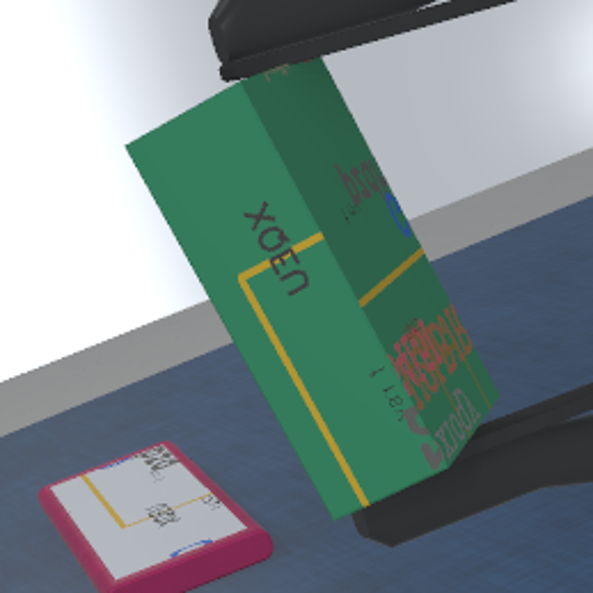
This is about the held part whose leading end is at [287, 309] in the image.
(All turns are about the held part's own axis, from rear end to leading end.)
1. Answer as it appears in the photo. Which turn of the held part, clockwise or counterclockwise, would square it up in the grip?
clockwise

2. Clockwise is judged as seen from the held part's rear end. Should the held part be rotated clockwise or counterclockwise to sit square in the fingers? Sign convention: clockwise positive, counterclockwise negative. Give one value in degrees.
-13

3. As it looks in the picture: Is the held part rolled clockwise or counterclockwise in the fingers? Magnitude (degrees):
counterclockwise, 13°

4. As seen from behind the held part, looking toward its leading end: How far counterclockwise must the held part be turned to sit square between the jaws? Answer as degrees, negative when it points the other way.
13
